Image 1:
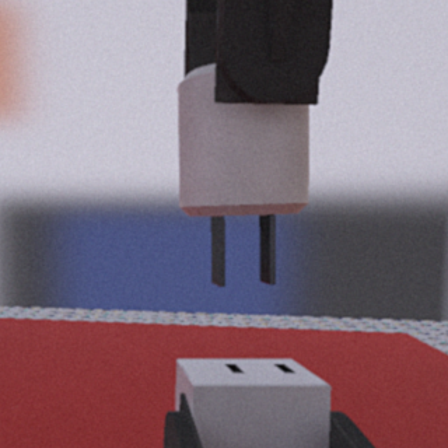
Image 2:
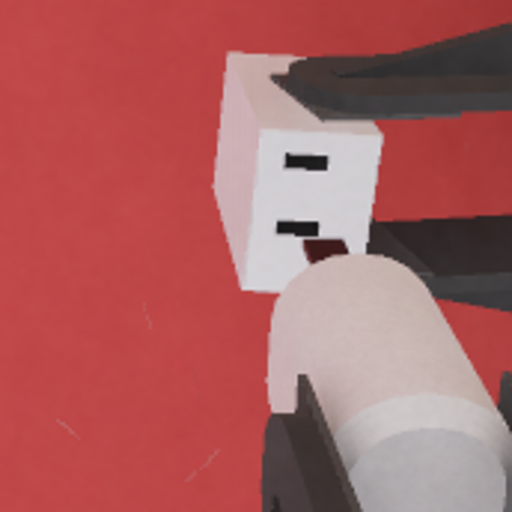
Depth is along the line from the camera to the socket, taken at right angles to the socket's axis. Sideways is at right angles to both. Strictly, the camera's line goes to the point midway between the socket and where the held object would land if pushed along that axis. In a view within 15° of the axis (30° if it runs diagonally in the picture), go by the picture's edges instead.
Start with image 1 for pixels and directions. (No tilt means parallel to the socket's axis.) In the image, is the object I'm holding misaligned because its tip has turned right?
Yes

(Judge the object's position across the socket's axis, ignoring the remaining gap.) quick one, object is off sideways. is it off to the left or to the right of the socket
to the left

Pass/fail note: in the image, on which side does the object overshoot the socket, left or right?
Left
